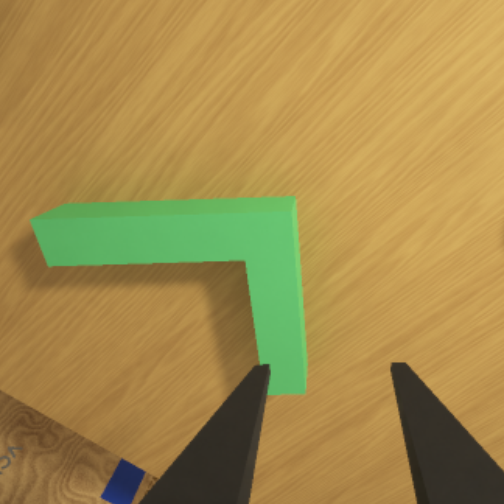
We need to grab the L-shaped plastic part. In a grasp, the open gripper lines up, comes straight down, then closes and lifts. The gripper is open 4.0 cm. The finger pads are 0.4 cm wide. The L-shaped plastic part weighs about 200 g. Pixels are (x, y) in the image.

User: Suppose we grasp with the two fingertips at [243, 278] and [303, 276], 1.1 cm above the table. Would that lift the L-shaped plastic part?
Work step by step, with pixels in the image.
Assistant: Way in: clear.
The fingers overlap it by 1.7 cm from their tips.
Width at the pads: 2.9 cm
Once gripped, the pads press on it head-on.
Weight: about 200 g
Center of mass: [223, 270], 3.3 cm horizontally from the middle of where it's gripped
The pads can hold that.
Answer: Yes.
